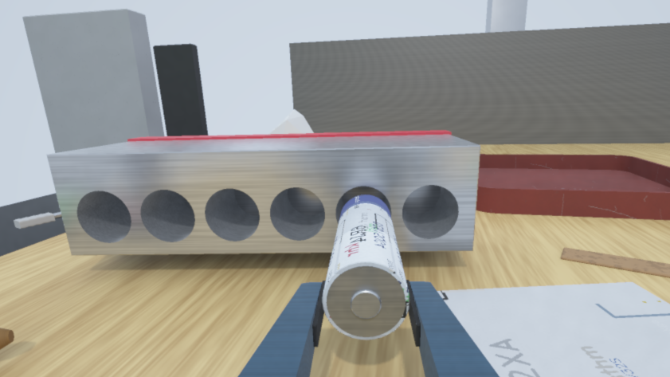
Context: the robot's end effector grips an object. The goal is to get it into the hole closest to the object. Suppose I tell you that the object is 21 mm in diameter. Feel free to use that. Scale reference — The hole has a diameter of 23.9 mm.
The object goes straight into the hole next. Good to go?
Yes. It's lined up and straight, so push it straight in.
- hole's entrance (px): [363, 213]
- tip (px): [365, 219]
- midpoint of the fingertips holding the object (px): [365, 289]
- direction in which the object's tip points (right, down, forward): [0.03, -0.28, 0.96]
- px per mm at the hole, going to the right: 2.3
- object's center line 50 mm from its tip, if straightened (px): [366, 268]
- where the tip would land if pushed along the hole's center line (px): [365, 215]
